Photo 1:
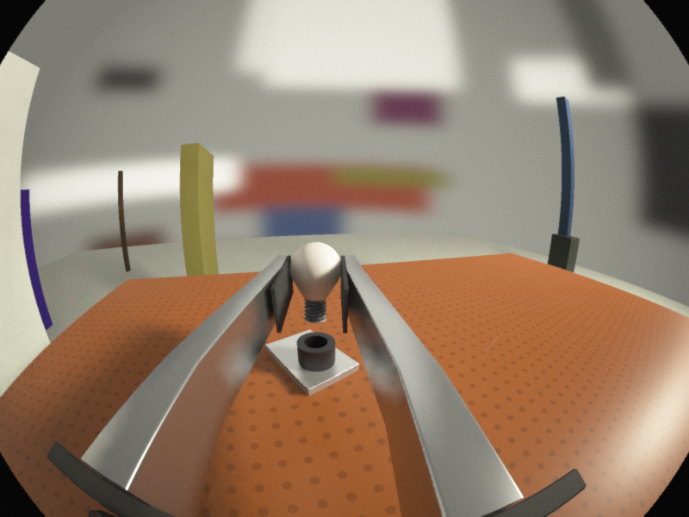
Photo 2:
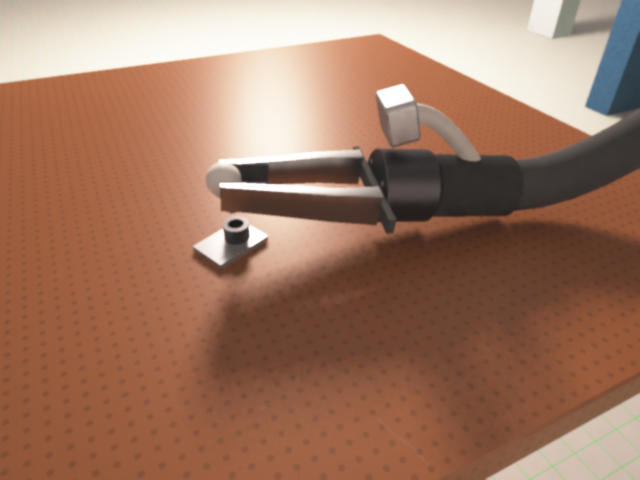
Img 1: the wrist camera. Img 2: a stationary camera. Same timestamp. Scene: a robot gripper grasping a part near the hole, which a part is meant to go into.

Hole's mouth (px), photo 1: x=315, y=341
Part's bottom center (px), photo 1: x=315, y=320
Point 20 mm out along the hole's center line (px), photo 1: x=314, y=309
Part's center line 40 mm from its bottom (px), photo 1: x=316, y=243
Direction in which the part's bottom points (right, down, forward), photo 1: [-0.03, 1.00, 0.06]
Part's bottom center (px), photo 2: x=233, y=209
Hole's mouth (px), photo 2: x=235, y=223
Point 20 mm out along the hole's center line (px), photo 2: x=233, y=202
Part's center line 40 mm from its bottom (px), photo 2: x=218, y=165
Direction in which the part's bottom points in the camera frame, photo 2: [0.18, 0.78, 0.60]
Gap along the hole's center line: 13.6 mm
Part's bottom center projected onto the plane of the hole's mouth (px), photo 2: x=235, y=223
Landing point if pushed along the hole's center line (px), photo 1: x=315, y=341

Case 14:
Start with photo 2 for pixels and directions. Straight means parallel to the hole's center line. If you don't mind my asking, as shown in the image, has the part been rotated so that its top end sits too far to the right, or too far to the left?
Its top end sits 11° too far to the left.

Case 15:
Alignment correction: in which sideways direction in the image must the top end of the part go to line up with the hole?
Right

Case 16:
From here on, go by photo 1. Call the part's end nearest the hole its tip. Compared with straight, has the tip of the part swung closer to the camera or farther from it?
closer
